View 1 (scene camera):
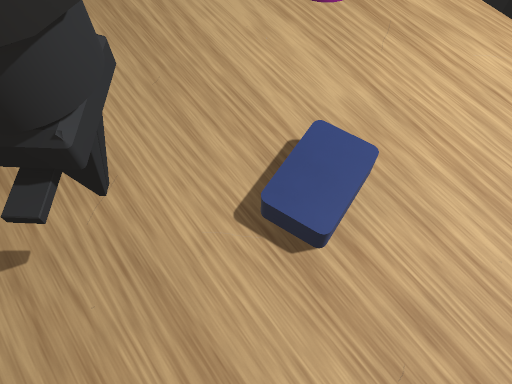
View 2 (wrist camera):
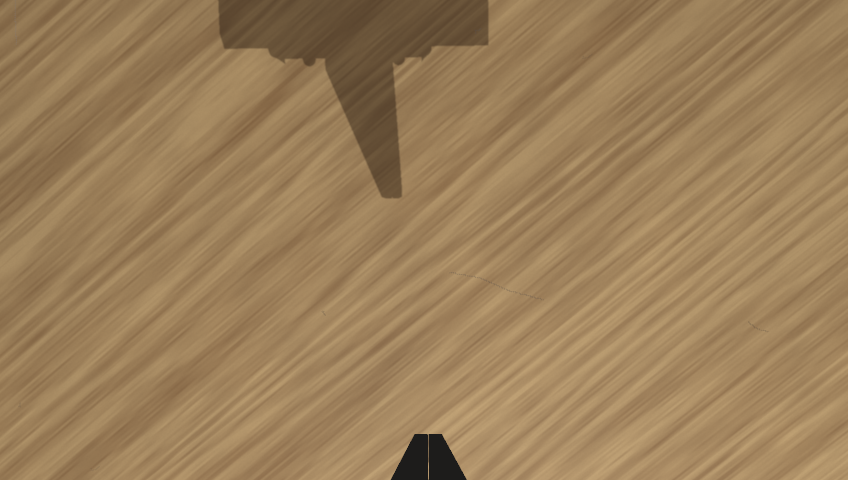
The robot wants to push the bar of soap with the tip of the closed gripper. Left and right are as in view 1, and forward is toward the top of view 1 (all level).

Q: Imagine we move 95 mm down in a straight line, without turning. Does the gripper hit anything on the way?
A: Yes
